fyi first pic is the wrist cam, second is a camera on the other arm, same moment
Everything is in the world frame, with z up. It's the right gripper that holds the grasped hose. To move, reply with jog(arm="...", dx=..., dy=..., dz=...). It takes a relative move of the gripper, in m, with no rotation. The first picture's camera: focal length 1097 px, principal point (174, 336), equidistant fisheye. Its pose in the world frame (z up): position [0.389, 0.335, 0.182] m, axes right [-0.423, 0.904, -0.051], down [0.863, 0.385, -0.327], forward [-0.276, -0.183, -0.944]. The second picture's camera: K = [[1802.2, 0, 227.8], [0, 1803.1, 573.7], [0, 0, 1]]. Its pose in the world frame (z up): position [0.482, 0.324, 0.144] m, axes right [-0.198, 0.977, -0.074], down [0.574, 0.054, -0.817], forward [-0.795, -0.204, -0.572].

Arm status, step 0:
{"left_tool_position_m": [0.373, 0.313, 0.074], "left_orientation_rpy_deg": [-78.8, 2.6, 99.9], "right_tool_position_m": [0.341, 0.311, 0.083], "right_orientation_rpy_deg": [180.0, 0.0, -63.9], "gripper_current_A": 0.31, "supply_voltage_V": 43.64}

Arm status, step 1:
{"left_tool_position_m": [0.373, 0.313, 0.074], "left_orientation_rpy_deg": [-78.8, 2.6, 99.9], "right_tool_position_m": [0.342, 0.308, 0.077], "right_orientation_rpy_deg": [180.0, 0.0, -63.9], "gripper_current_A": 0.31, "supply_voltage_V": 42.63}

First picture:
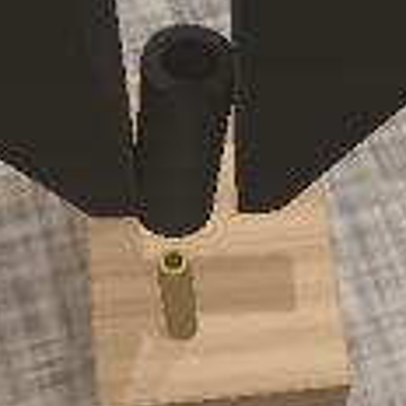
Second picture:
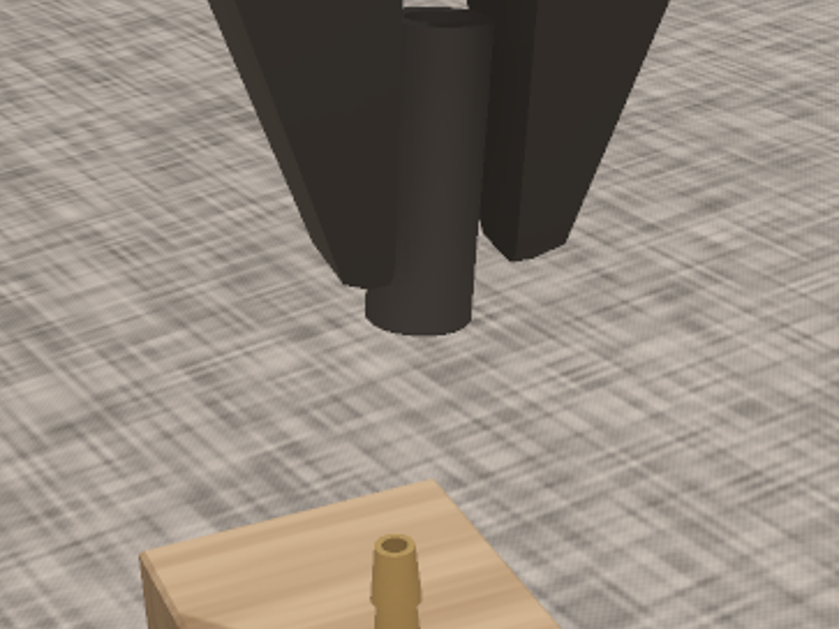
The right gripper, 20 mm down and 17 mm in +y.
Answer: jog(arm="right", dx=0.000, dy=0.017, dz=-0.020)
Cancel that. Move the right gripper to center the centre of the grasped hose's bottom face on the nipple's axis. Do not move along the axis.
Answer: jog(arm="right", dx=-0.003, dy=-0.003, dz=0.000)
